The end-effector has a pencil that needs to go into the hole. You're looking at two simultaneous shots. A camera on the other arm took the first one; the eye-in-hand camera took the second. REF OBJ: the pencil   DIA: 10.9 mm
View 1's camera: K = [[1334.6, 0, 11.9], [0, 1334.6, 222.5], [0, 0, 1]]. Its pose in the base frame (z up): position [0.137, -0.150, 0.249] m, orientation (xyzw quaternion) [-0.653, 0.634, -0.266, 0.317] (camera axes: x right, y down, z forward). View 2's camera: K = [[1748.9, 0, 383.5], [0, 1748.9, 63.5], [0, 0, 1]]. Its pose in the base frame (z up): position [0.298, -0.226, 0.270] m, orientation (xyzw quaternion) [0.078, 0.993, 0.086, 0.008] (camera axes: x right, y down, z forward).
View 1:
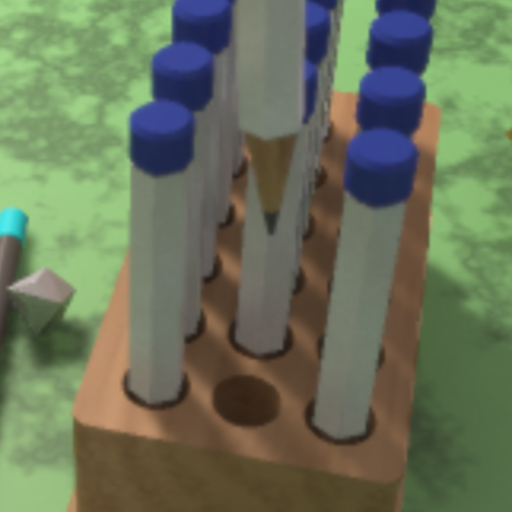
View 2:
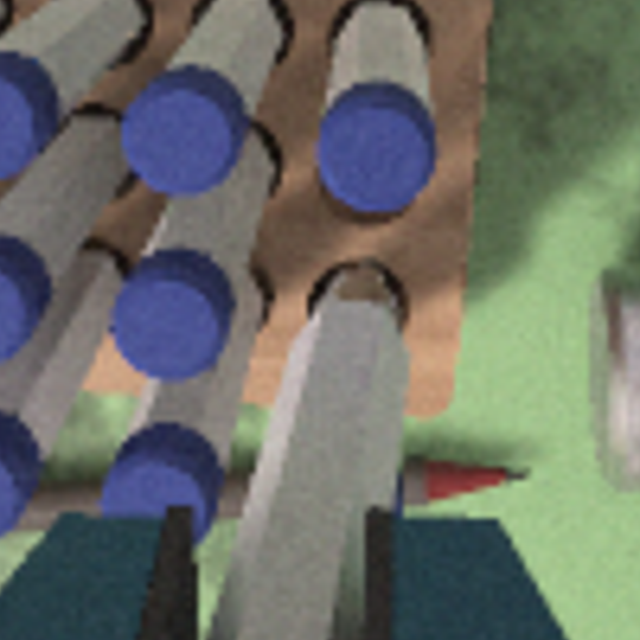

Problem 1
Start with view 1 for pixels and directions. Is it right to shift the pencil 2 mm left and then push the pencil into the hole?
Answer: Not yet. Tilt the pencil's back end 4.2° right and 3.7° toward the camera, pivoting on its leading end. Then make that move, and slide it straight in.
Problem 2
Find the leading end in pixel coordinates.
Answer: (271, 233)
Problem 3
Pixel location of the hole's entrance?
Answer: (246, 400)
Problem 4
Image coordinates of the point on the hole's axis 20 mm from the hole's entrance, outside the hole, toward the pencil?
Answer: (252, 327)
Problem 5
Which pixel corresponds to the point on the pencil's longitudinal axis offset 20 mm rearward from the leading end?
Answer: (271, 134)
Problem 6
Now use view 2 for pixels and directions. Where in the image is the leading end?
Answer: (370, 261)
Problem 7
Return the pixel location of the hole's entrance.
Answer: (369, 176)
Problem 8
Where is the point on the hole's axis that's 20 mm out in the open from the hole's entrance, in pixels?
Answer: (367, 216)
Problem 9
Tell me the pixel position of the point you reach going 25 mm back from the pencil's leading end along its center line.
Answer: (349, 359)
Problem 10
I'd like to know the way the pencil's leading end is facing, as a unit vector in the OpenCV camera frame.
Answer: [0.07, -0.24, 0.97]
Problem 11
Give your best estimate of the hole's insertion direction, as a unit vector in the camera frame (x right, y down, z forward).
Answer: [0.00, -0.17, 0.99]
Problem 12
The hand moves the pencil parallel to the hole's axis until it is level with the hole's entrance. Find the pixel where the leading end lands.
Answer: (374, 164)
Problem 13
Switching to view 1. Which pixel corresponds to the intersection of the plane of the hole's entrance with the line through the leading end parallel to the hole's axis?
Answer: (254, 404)
